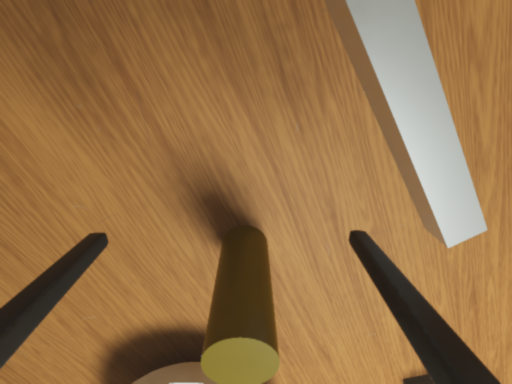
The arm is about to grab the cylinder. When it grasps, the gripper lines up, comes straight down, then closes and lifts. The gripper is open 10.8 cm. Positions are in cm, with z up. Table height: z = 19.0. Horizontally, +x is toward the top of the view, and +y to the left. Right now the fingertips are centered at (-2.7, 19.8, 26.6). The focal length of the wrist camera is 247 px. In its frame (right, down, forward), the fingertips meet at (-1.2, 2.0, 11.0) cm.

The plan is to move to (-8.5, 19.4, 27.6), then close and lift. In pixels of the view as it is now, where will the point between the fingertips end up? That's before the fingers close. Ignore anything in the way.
(241, 342)

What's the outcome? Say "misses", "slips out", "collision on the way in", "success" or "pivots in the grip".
success

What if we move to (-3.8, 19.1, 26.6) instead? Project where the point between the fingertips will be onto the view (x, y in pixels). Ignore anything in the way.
(246, 256)

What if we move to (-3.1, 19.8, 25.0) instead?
(232, 224)

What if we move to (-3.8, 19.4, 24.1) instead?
(241, 226)

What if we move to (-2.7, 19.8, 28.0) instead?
(226, 256)
